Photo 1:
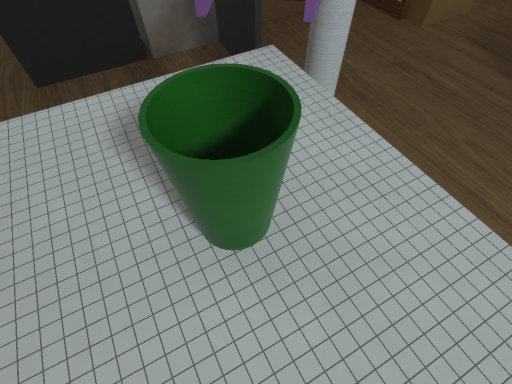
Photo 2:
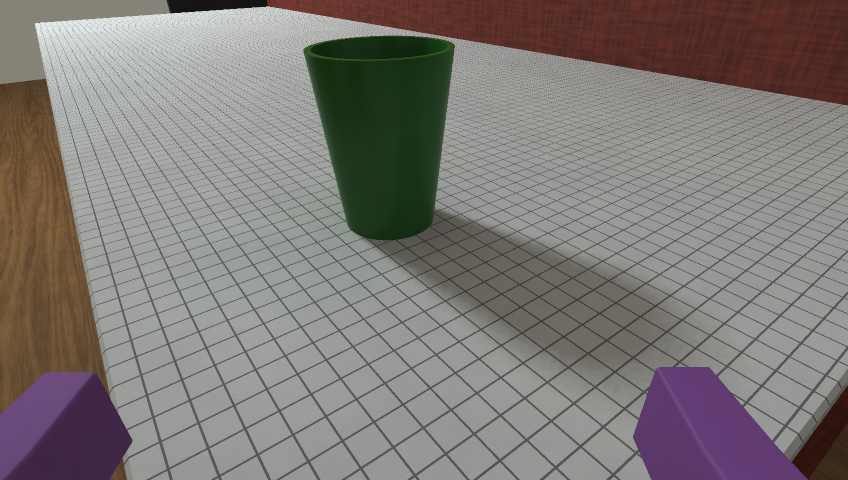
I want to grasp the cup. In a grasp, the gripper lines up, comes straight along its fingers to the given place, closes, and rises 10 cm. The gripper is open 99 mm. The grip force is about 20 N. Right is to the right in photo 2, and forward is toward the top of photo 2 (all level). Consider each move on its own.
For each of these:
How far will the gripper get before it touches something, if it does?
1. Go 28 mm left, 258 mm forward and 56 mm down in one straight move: About 187 mm
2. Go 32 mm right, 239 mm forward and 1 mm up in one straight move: About 168 mm
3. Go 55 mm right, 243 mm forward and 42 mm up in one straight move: About 166 mm
